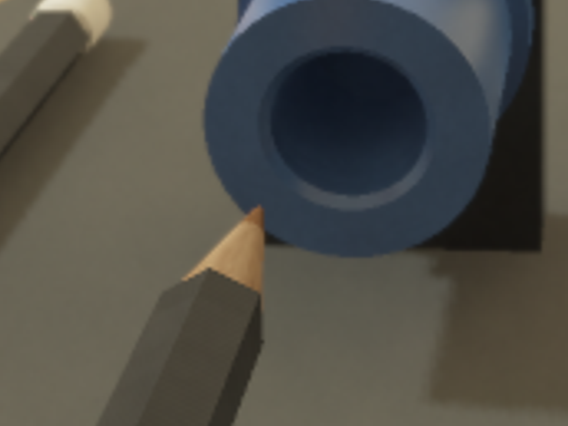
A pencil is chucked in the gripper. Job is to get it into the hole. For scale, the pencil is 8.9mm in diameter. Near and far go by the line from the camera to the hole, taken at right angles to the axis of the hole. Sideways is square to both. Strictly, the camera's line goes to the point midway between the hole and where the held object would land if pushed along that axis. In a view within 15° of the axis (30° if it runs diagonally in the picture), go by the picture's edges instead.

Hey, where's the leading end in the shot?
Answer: (258, 211)
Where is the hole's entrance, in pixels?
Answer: (347, 129)
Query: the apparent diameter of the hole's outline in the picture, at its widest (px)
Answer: 159 px
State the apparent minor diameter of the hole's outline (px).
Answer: 142 px
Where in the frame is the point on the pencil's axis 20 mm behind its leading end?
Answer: (205, 335)
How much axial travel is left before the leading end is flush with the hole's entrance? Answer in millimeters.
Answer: 14.5 mm
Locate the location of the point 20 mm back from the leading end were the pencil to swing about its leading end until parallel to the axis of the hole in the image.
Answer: (205, 335)
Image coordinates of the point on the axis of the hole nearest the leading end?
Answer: (319, 202)
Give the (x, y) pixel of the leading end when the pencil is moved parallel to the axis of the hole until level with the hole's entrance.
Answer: (290, 138)
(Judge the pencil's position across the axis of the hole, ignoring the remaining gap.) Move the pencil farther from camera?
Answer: No
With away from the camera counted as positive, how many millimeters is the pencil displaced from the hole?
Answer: 3.0 mm
